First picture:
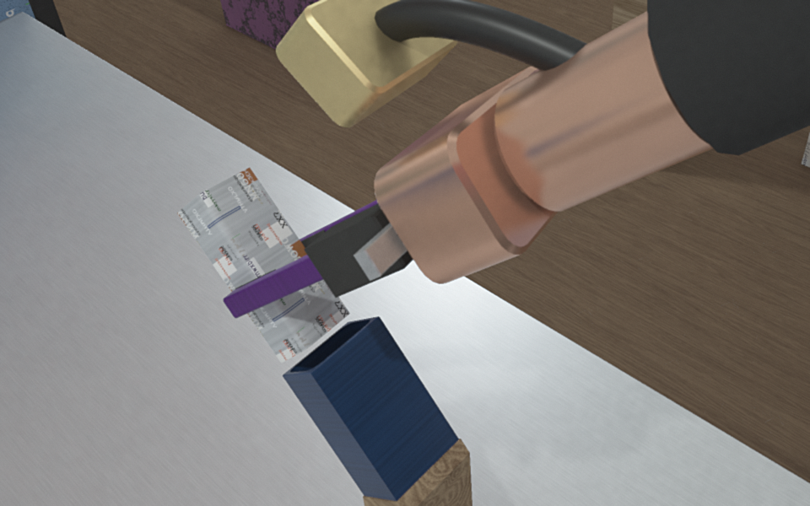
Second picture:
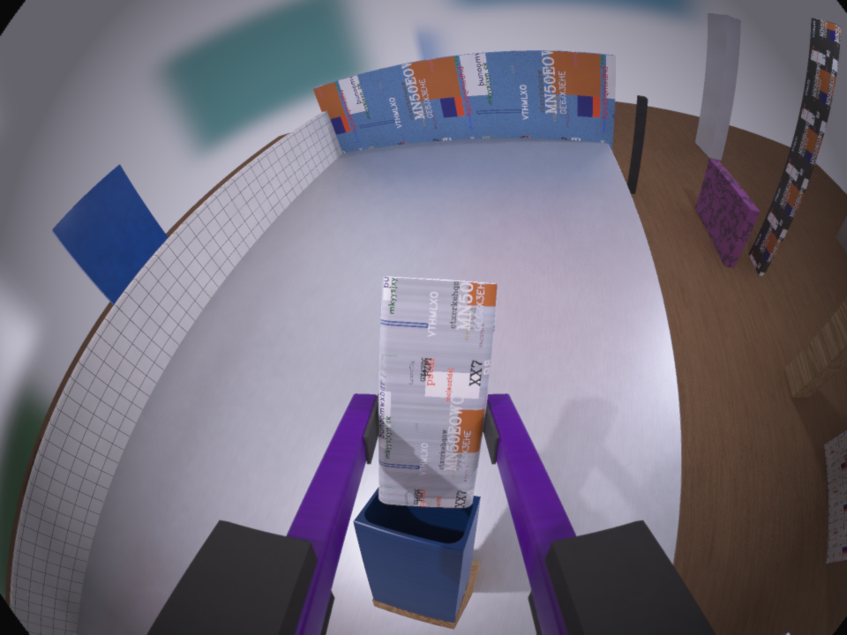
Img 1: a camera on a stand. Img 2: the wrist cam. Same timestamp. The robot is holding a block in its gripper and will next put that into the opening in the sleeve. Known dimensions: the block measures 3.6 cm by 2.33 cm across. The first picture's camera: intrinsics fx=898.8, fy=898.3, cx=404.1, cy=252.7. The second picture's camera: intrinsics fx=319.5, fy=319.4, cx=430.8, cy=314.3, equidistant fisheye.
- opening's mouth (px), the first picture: [330, 345]
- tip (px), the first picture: [316, 337]
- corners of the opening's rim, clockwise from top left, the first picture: [286, 372], [347, 323], [374, 318], [311, 370]
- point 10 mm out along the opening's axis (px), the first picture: [318, 327]
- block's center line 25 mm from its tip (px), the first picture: [285, 293]
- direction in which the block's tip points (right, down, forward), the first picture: [0.56, 0.83, 0.07]
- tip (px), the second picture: [425, 488]
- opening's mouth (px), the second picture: [419, 510]
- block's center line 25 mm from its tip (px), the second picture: [429, 436]
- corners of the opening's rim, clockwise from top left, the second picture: [387, 479], [475, 498], [459, 546], [359, 519]
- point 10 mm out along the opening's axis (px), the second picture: [418, 493]
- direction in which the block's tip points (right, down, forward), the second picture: [-0.06, 0.99, 0.12]
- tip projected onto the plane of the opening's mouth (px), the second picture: [426, 497]
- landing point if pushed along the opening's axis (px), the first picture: [322, 346]
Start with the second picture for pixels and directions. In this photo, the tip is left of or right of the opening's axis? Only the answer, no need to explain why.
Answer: right
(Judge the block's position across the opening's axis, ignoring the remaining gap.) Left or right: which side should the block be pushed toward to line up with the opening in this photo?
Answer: left
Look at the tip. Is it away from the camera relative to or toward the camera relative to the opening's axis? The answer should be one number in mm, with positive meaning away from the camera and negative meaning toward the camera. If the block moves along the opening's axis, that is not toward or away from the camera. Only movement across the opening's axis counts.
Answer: 8
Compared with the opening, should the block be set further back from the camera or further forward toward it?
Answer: Further forward
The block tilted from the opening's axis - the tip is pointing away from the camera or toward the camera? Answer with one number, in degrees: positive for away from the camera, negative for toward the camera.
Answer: -5
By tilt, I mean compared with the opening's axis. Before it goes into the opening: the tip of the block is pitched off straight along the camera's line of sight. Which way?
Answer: Toward the lens
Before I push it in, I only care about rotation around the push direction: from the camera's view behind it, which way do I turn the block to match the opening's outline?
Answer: Clockwise
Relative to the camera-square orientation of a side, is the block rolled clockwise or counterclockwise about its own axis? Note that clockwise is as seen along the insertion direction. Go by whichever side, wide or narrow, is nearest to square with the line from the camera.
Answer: counterclockwise
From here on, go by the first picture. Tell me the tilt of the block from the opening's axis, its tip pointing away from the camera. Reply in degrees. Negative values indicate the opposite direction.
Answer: -6
